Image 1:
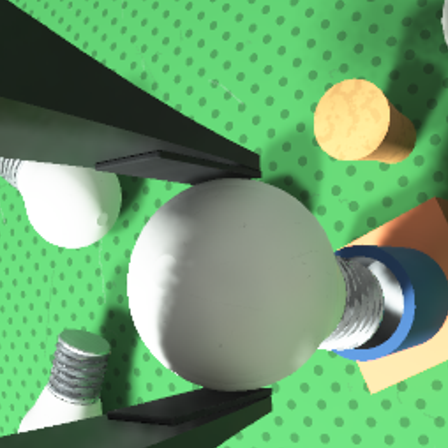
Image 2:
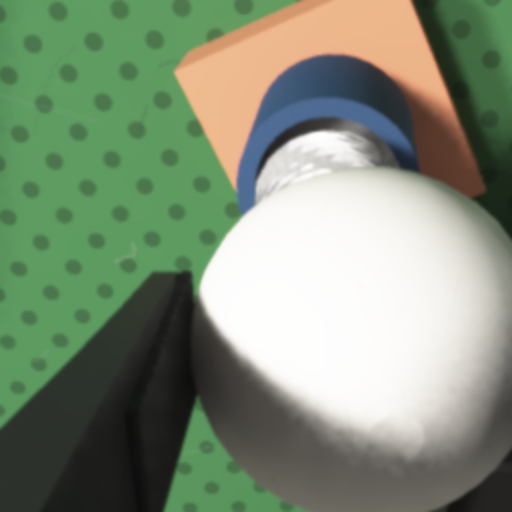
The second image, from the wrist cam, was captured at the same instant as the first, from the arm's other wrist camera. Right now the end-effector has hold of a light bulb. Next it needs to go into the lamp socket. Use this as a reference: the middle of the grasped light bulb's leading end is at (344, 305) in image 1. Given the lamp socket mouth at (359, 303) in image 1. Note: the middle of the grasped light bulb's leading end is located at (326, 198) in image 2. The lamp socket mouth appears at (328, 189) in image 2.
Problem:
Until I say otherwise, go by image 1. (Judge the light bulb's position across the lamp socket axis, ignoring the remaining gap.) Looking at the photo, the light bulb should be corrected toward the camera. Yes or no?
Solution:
Yes
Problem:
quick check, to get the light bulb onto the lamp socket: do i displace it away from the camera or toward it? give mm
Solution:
toward the camera, 1.1 mm
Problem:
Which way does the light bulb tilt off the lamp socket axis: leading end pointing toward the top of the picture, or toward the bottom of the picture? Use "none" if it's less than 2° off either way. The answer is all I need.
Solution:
Down
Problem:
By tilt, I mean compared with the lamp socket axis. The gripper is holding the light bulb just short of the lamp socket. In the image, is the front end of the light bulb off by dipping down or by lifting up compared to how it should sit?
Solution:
down
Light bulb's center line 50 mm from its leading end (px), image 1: (245, 286)
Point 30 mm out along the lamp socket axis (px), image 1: (311, 309)
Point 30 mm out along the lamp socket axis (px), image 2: (322, 254)
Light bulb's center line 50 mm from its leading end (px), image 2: (363, 327)
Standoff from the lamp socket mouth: 7.9 mm
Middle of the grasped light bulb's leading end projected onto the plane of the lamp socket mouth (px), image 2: (328, 183)
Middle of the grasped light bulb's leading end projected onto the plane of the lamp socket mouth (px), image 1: (356, 303)
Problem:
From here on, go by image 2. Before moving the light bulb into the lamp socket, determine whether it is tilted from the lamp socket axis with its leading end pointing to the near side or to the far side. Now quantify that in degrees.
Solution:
Far side, 1°
